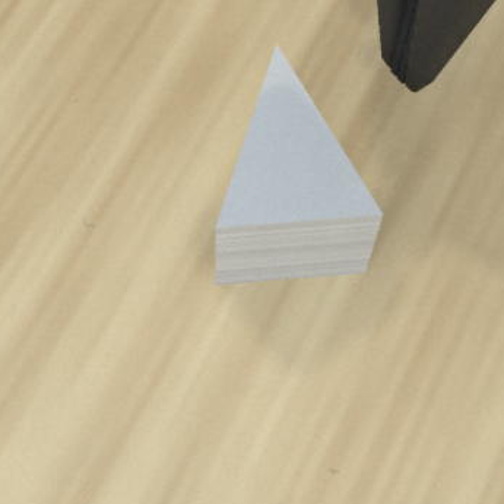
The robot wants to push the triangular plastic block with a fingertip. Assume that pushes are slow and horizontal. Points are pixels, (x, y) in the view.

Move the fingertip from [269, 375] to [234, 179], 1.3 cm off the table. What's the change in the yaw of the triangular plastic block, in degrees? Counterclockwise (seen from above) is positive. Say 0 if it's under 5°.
-62
